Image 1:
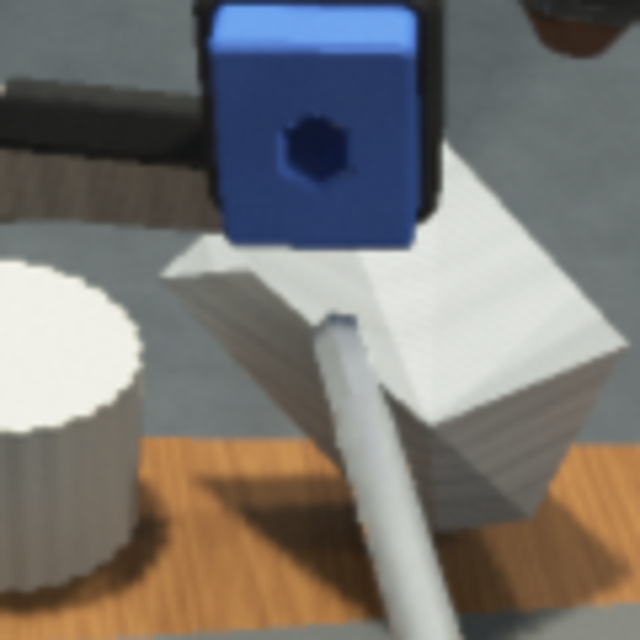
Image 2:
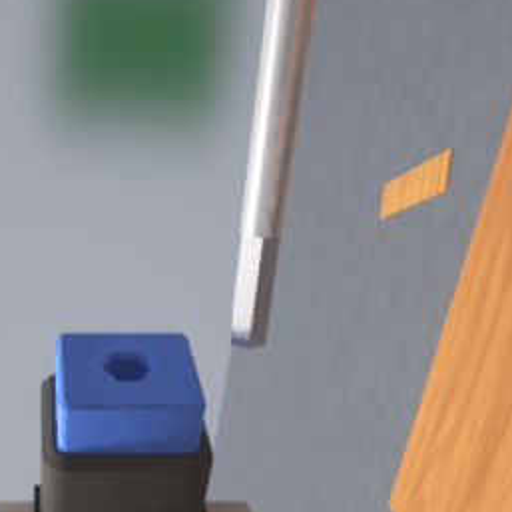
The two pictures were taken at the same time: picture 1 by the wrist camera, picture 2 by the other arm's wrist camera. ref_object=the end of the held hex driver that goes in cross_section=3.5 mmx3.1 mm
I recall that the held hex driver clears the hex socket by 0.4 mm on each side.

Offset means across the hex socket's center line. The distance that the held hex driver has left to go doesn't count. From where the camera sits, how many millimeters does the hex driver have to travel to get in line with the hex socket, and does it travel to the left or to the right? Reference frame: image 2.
10 mm, to the left
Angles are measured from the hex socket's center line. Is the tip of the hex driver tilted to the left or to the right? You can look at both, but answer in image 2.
The tip is tilted to the right.
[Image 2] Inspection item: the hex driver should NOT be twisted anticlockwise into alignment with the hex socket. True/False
True
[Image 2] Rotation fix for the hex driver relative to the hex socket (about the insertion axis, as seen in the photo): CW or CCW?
CW
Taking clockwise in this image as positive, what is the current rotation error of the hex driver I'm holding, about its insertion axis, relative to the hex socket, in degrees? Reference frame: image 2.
-19°
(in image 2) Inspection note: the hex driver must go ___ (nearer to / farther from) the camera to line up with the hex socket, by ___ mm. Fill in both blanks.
Nearer to, 4 mm
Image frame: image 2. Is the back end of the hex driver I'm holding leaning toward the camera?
No.
